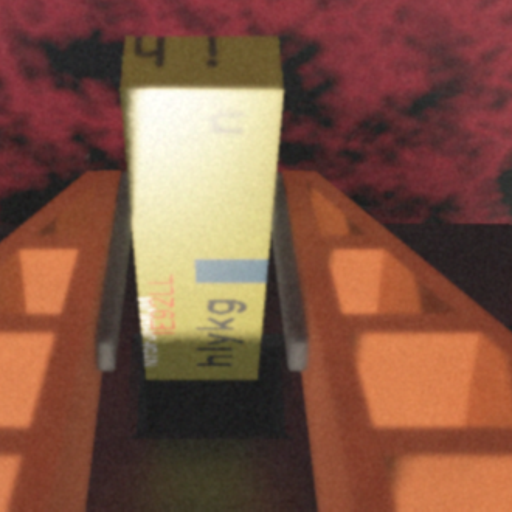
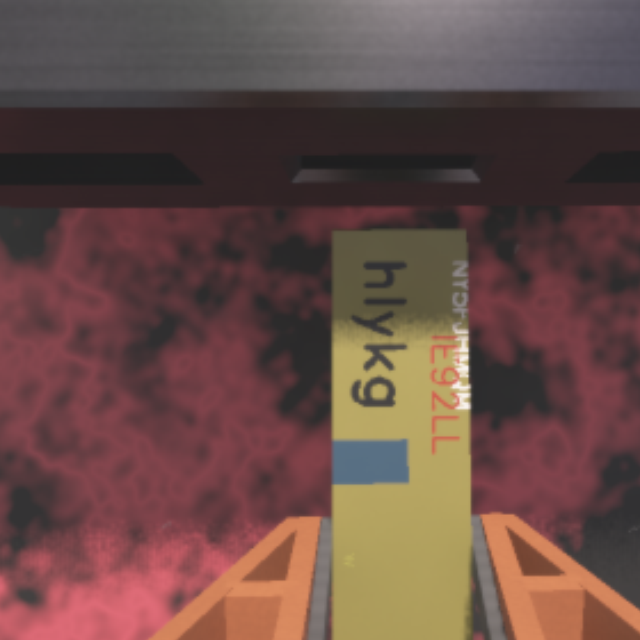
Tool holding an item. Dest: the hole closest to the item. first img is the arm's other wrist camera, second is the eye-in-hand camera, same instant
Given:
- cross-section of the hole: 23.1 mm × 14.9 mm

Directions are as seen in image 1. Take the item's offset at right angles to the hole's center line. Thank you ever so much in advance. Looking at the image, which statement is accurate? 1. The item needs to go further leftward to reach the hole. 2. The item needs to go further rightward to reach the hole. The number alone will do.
2
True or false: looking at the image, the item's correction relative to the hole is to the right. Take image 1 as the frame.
True
